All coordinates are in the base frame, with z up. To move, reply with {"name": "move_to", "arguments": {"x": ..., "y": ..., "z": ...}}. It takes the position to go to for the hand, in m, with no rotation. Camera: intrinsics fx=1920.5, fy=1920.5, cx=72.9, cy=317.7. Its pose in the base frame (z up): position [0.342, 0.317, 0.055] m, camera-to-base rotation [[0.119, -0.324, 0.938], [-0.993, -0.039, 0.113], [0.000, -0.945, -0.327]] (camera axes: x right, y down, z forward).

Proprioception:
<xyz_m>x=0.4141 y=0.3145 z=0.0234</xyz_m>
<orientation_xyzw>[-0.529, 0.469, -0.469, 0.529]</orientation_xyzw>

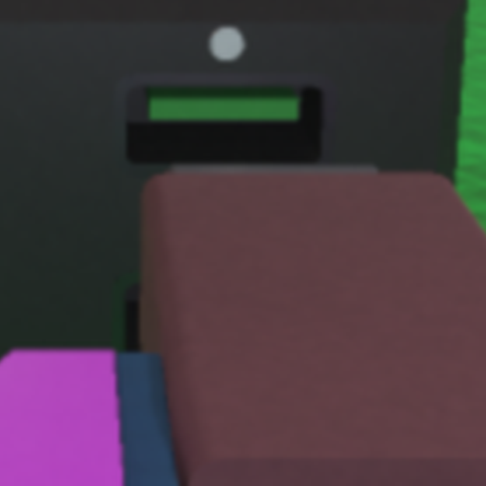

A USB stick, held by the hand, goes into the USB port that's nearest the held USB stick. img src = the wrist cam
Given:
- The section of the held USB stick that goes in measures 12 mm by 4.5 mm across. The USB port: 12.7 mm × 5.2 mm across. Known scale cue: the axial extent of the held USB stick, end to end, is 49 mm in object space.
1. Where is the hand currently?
x=0.4141 y=0.3145 z=0.0234
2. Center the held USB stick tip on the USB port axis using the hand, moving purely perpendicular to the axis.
{"name": "move_to", "arguments": {"x": 0.4139, "y": 0.3163, "z": 0.0247}}
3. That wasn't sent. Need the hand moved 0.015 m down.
{"name": "move_to", "arguments": {"x": 0.4141, "y": 0.3145, "z": 0.0084}}
